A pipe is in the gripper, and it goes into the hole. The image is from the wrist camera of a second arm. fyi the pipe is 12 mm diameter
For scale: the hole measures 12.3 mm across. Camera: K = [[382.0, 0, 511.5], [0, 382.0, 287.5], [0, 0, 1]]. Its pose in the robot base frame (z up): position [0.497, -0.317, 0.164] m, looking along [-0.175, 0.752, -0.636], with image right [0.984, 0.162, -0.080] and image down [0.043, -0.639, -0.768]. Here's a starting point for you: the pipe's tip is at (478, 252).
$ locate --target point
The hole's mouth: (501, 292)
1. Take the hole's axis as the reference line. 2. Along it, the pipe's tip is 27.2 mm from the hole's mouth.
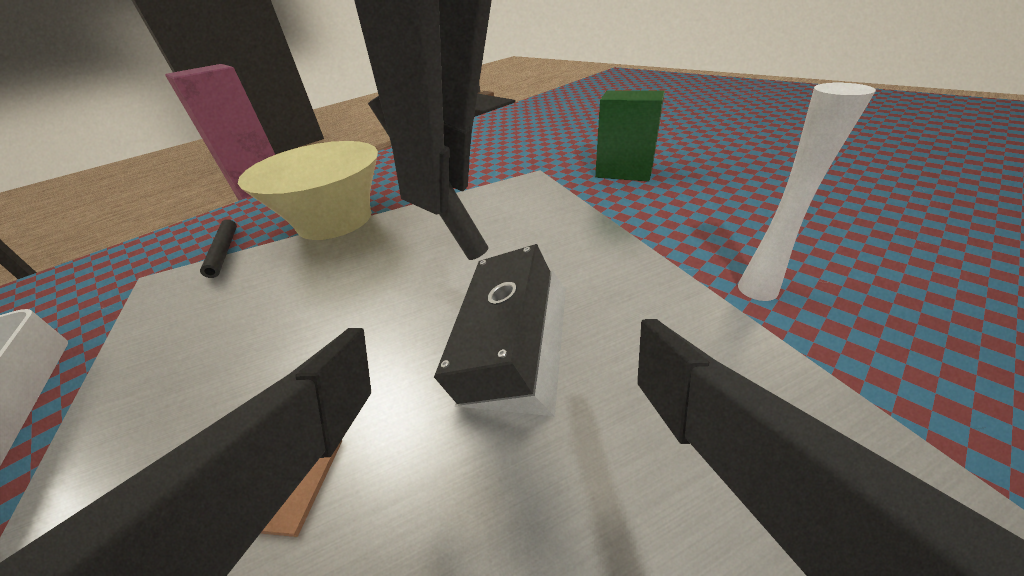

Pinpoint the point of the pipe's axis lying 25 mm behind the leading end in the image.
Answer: (451, 210)

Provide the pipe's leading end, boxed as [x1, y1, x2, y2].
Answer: [467, 245, 488, 260]

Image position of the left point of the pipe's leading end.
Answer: (467, 258)

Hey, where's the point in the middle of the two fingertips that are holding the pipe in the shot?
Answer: (435, 190)

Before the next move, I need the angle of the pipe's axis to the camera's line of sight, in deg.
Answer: 68°

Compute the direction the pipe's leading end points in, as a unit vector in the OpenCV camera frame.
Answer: [0.45, 0.75, 0.48]

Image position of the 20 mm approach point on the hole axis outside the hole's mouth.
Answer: (484, 263)

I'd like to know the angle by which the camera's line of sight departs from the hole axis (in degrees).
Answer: 58°

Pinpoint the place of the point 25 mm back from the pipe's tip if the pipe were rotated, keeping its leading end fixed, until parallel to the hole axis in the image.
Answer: (453, 210)

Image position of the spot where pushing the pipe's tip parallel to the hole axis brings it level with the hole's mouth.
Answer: (501, 292)

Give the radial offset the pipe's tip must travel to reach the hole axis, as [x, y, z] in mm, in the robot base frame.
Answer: [0.1, 0.0, 0.0]

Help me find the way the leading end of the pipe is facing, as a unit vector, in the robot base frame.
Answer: [0.39, -0.05, -0.92]

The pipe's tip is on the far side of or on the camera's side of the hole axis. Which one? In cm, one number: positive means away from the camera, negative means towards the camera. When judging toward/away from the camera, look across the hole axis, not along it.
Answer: 0.01

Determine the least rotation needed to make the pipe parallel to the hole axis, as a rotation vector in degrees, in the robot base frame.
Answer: [2, 3, 1]

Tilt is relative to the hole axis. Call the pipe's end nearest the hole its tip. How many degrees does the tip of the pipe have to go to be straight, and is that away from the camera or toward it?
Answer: 4°, away from the camera
